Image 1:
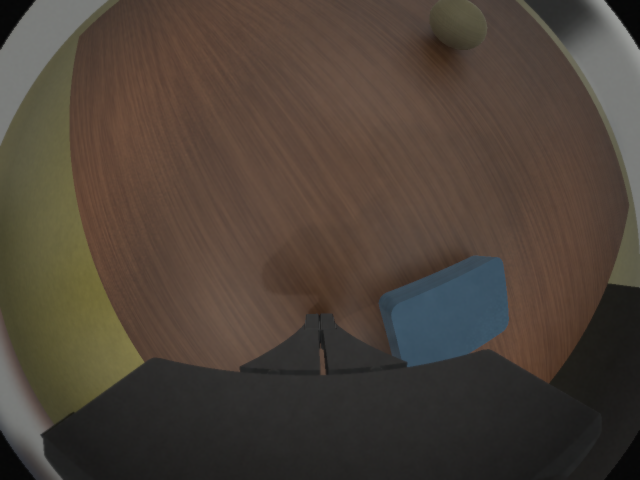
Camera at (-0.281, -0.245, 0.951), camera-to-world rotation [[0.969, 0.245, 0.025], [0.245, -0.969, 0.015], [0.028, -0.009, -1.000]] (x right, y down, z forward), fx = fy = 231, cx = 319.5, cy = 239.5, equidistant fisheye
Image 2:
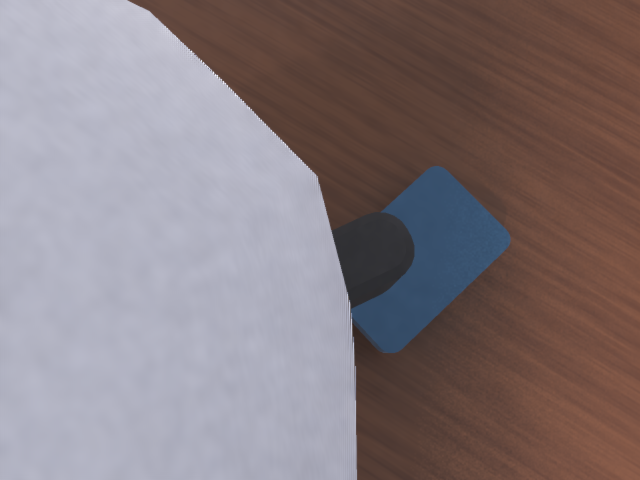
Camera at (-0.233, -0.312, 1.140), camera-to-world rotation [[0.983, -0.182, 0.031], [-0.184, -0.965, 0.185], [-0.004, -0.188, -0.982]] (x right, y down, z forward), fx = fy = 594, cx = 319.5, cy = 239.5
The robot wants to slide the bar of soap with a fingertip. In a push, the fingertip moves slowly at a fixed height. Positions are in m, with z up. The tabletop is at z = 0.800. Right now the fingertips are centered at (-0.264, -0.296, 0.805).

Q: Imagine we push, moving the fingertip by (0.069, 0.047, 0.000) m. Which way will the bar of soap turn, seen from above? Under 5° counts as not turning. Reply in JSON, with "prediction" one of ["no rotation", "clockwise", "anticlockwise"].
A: {"prediction": "clockwise"}

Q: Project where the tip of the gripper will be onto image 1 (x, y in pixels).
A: (430, 277)

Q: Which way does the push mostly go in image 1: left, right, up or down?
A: right

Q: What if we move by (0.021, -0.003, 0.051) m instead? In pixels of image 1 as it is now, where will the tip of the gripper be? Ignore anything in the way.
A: (363, 371)

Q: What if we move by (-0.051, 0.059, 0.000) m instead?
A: (265, 216)
